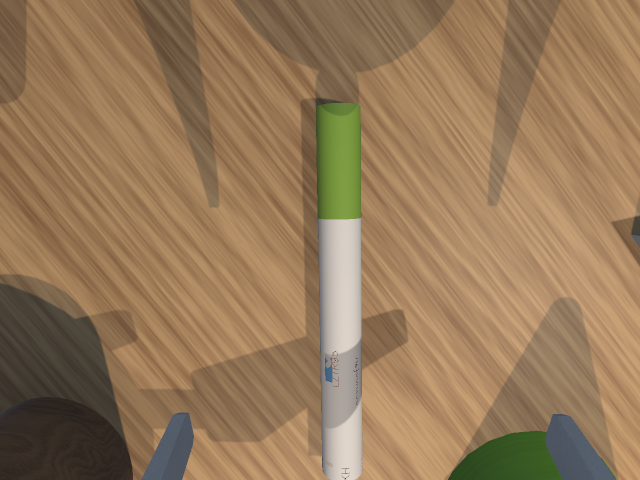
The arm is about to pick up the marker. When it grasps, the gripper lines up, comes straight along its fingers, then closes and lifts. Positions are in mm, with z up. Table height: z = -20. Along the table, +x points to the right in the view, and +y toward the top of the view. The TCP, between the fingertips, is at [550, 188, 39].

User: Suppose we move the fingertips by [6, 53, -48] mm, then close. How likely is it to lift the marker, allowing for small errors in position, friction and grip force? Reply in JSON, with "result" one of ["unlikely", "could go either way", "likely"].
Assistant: {"result": "likely"}

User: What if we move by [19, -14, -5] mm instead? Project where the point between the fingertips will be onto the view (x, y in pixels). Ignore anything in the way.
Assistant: [435, 462]

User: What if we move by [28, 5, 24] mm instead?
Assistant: [514, 467]

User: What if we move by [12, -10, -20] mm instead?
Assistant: [401, 422]
